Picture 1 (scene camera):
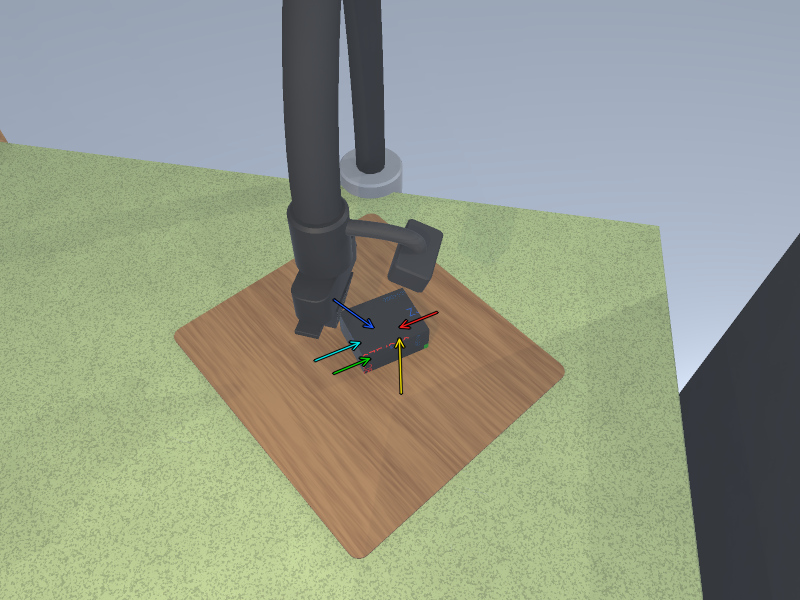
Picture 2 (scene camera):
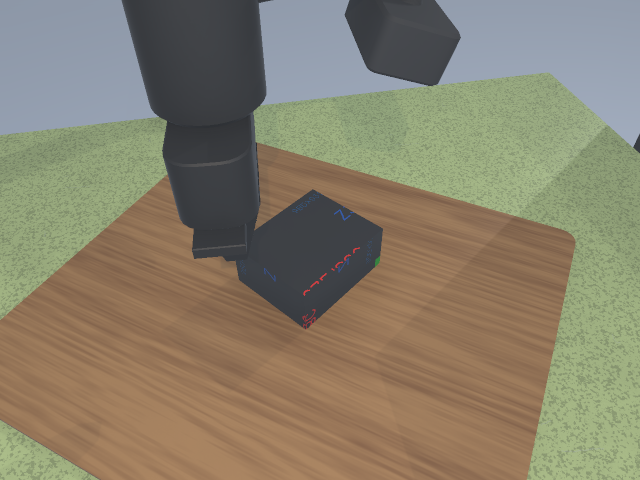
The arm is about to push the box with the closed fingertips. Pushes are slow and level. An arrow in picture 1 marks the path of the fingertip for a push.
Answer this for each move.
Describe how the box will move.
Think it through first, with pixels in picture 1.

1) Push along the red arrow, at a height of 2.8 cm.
Center of mass: (383, 329)
Path: (437, 312) to (400, 327)
Looking along the push, its line passes 1.2 cm left of the center of mass.
Pushing on the left turns it clockwise.
Answer: It slides, and turns clockwise by about 15° (seen from above).
